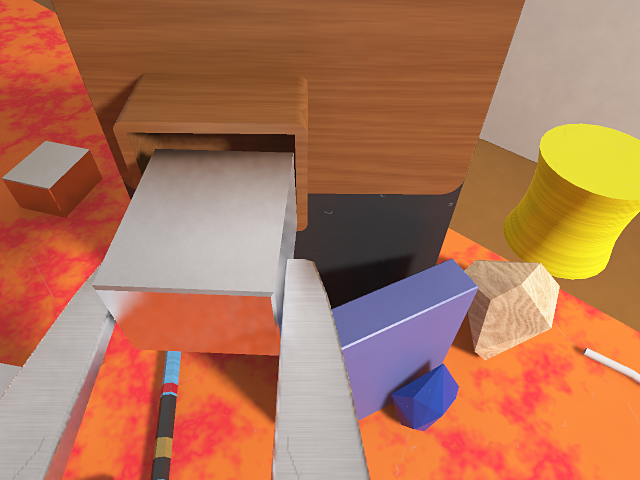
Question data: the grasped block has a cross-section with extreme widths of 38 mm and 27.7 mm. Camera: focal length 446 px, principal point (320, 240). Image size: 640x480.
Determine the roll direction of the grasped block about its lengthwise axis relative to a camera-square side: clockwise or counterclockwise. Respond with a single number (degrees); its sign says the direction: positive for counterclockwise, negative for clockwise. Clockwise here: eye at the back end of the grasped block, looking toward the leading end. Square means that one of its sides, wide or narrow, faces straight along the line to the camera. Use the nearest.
19

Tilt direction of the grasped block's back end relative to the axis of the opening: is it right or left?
left

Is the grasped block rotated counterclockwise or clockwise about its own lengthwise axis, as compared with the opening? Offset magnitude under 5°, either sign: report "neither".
neither

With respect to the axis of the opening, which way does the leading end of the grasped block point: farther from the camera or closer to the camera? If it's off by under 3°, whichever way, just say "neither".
neither

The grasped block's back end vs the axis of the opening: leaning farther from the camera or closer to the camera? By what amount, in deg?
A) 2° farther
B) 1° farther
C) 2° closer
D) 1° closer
A

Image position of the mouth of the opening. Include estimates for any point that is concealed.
(220, 183)

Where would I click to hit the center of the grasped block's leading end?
(231, 186)

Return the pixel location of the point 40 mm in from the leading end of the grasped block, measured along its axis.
(202, 300)

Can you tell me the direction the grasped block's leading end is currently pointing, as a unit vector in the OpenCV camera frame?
[0.05, -0.76, 0.65]

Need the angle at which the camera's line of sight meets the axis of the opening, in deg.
42°

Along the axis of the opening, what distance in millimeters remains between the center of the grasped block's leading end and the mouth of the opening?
1.5 mm

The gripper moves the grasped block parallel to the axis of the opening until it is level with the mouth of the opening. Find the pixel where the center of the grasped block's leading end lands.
(232, 183)

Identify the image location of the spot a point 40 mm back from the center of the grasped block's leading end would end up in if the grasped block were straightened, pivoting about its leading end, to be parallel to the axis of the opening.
(211, 298)
